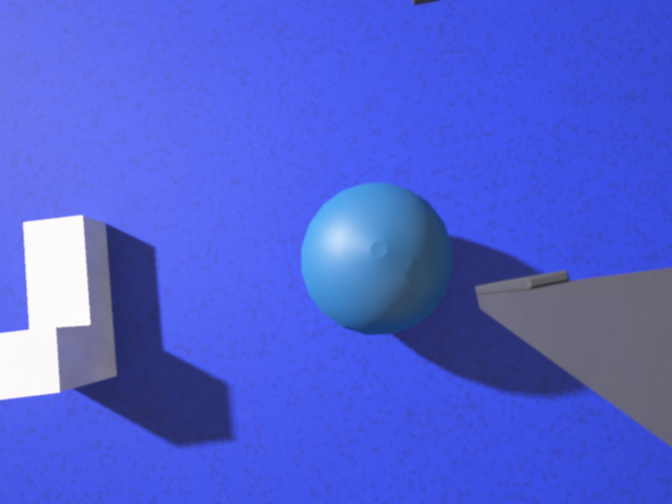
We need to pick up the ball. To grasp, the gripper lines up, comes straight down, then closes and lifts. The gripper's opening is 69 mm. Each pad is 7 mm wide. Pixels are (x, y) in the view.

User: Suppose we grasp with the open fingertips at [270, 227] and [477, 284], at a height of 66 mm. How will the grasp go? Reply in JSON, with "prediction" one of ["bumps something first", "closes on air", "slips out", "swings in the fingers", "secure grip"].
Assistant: {"prediction": "closes on air"}
